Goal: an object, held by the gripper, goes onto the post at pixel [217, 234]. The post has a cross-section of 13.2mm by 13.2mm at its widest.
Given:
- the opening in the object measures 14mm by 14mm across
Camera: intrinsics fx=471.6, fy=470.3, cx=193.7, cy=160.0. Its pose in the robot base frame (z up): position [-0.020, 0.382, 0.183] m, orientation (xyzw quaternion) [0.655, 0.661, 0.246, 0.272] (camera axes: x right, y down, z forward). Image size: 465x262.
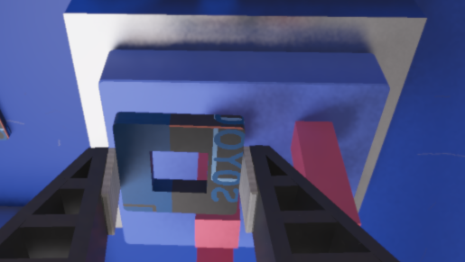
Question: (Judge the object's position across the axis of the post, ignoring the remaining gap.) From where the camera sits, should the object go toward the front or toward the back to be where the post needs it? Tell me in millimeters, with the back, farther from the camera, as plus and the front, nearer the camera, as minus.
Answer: +31.2 mm
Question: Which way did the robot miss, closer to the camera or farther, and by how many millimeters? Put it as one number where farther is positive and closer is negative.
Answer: -31.2 mm
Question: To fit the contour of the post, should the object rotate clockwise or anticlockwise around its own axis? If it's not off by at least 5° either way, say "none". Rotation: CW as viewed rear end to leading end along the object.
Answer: none
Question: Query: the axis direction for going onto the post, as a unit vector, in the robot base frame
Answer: [0.00, 0.00, -1.00]
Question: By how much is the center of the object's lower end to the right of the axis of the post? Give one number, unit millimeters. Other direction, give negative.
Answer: -10.9
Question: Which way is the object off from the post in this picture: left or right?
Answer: left
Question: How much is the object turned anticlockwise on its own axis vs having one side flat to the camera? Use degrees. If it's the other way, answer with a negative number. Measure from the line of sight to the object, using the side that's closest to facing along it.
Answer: 4.2
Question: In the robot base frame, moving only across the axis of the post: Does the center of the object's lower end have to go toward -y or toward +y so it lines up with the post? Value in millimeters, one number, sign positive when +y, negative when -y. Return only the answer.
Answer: 10.2
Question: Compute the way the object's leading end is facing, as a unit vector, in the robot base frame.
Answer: [0.00, 0.00, -1.00]
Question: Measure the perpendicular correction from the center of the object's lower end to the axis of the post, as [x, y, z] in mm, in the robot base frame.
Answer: [31.5, 10.2, 0.0]
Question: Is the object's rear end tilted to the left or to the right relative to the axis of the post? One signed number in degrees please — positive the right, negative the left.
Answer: -0.1
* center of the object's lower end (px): [180, 160]
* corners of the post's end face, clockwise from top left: [195, 219], [240, 220], [237, 248], [195, 247]
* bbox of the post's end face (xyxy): [195, 219, 240, 248]
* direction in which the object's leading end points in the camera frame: [0.04, -0.68, 0.73]
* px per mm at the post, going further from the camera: 2.1
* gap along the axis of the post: 1.1 mm
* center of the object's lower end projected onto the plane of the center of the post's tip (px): [180, 157]
